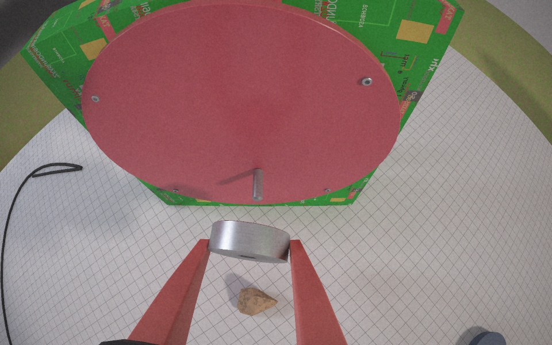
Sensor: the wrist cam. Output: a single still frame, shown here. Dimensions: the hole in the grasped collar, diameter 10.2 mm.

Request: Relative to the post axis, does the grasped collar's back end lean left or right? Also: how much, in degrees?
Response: Left, 7°

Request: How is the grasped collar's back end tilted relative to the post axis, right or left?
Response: Left

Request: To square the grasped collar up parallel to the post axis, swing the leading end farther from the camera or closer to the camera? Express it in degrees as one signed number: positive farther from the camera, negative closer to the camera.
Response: 2

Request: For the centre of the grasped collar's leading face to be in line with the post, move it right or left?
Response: Right

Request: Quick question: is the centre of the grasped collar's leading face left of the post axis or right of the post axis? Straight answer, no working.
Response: Left

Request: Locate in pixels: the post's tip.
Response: (257, 200)

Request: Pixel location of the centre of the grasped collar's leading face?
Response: (251, 231)

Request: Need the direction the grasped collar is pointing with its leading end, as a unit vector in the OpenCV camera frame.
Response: [0.13, -0.91, 0.40]

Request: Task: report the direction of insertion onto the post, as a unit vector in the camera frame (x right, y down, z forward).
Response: [0.01, -0.91, 0.42]

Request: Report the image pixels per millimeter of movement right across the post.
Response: 1.7

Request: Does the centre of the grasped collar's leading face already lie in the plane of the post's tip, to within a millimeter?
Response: No

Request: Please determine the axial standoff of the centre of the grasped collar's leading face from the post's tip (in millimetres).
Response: 18 mm

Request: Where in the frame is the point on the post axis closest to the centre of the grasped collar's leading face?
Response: (256, 231)

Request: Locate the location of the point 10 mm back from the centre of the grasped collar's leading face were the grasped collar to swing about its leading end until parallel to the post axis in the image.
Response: (250, 249)

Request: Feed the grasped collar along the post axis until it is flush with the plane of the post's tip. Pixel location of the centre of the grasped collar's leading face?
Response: (252, 200)
